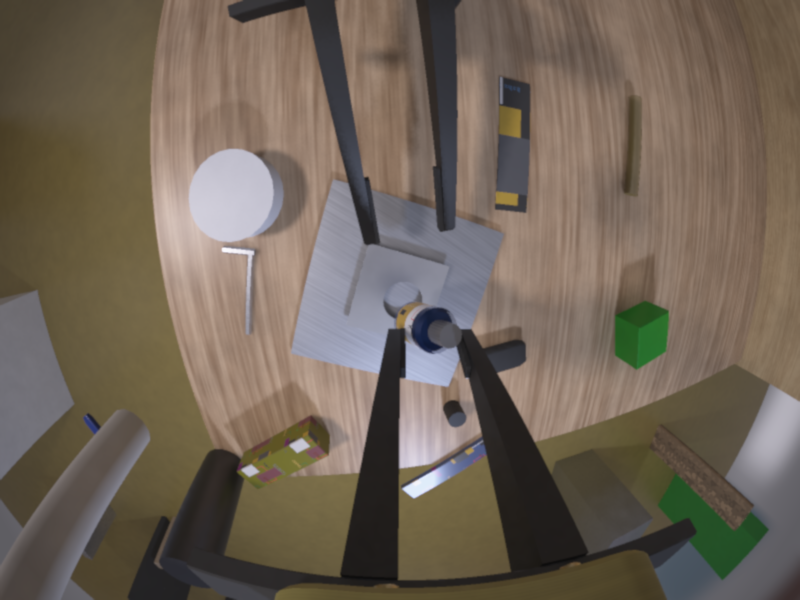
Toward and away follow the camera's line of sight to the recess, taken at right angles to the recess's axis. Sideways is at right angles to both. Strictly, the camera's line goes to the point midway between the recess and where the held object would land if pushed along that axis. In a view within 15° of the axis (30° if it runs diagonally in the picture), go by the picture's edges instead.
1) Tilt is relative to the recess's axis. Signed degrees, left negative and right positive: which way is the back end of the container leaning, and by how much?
+16°
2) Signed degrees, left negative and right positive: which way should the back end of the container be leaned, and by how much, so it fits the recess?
-16°
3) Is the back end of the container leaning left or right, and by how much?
Right, 16°
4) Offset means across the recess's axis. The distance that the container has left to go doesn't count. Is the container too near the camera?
No
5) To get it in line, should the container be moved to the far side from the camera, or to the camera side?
To the camera side, 1.1 mm.
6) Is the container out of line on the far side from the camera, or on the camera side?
On the far side from the camera, 1.1 mm.
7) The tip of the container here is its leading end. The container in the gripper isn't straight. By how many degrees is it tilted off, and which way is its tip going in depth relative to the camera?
4°, tip away from the camera
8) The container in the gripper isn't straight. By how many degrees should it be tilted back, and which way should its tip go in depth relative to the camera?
4°, tip toward the camera
